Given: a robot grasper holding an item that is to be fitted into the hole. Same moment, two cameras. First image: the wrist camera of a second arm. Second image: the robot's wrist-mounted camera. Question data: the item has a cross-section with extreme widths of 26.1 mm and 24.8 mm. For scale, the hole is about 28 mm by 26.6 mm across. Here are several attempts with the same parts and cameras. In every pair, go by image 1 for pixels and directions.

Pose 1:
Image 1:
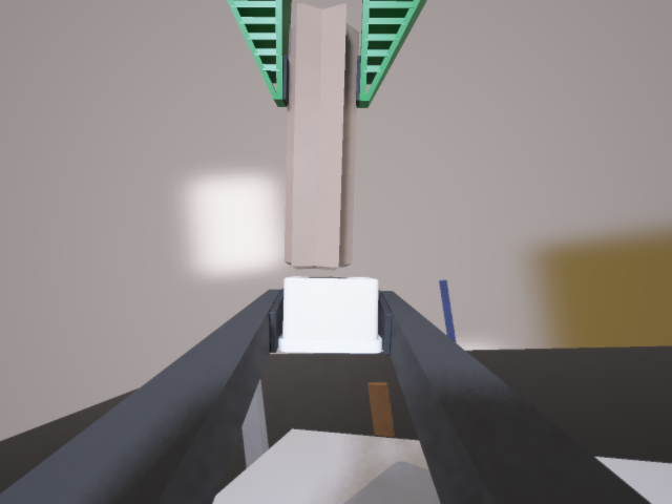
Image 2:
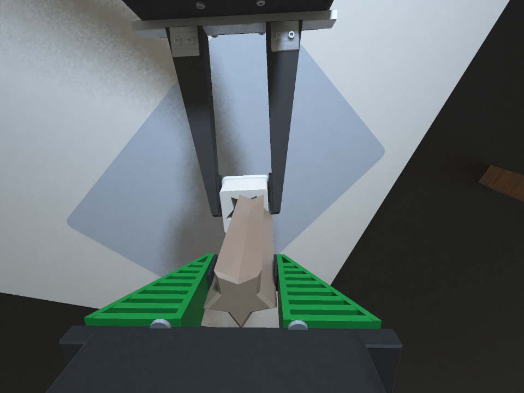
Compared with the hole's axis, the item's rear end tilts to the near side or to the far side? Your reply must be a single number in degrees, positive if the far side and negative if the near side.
-6.5

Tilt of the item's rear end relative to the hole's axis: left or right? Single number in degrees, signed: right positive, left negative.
0.5

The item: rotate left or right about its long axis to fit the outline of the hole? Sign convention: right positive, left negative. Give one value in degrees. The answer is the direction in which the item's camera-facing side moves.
1.3

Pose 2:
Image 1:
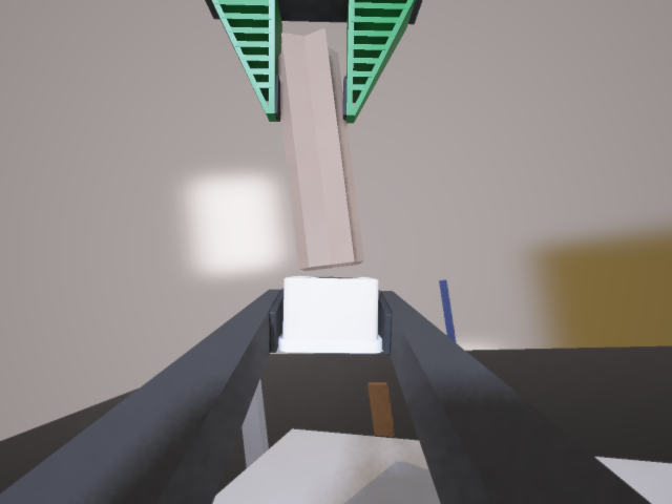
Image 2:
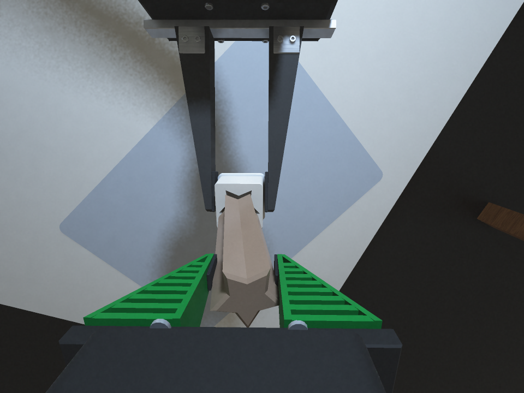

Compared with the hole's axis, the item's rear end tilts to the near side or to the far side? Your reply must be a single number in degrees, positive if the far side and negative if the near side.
0.0

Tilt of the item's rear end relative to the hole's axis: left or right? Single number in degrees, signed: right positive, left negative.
-8.0

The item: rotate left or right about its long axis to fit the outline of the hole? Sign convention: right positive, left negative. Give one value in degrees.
0.0

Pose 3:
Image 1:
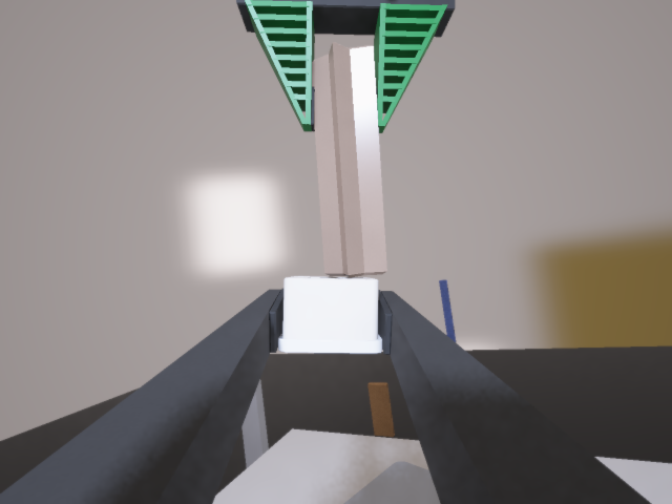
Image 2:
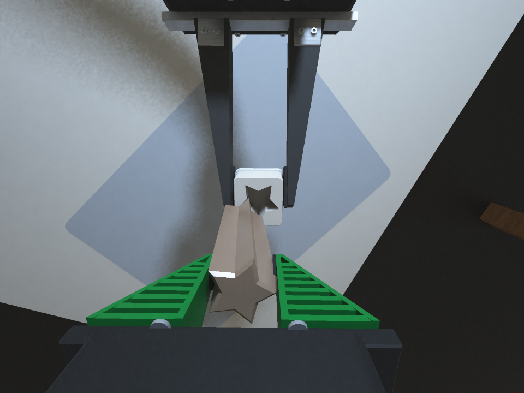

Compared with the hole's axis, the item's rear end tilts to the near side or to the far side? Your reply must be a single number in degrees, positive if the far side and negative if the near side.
-4.7

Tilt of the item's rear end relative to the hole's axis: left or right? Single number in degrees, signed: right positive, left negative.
-4.7

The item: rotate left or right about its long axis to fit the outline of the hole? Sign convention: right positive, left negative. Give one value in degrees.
-15.9
